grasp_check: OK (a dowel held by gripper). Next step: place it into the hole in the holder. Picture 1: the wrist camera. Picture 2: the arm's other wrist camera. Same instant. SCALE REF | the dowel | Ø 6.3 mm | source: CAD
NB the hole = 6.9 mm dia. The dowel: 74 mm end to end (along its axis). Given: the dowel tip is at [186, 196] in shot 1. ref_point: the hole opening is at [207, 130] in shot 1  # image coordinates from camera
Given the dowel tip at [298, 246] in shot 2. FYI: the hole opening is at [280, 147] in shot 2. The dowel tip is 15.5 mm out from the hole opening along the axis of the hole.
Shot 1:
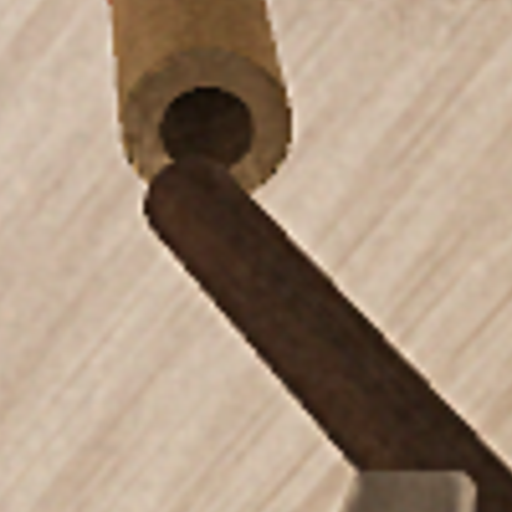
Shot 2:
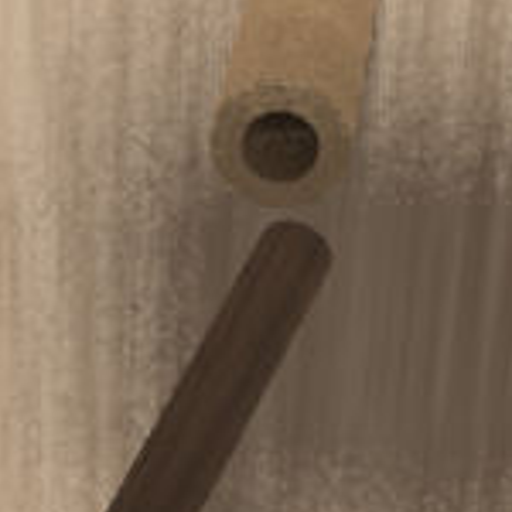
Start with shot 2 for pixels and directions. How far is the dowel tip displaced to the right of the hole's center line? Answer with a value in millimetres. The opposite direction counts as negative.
3
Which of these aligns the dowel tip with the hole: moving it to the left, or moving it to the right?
Left
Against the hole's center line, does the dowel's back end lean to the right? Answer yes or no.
No
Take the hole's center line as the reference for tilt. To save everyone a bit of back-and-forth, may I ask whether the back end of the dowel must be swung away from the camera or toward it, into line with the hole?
Toward
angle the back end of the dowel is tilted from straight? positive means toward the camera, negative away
-12°
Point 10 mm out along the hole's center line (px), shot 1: [216, 189]
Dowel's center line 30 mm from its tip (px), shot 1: [374, 405]
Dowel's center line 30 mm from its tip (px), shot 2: [161, 498]
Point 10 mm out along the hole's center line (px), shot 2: [268, 205]
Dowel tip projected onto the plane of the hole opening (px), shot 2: [315, 154]
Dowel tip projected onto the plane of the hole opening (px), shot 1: [174, 104]
